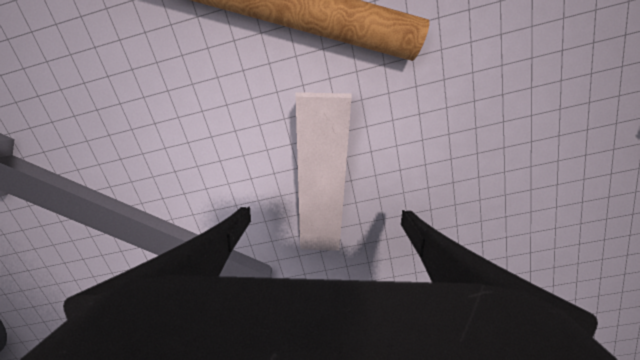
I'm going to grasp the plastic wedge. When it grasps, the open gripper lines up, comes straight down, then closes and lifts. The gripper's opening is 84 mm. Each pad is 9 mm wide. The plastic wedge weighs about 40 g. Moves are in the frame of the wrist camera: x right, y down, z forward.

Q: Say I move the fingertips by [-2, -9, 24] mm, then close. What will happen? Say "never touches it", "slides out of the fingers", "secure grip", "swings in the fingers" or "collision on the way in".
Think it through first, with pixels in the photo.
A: Open fingertips: [257, 196] and [386, 198]
Their height above the table: 5 mm
Way in: clear.
The fingers overlap it by 9 mm from their tips.
Width at the pads: 27 mm
Once gripped, the pads press on it head-on.
Weight: about 40 g
Center of mass: [322, 160], 25 mm horizontally from the middle of where it's gripped
The pads can hold that.
Answer: secure grip

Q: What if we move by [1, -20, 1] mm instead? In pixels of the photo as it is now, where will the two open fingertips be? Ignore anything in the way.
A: [253, 178] and [402, 180]
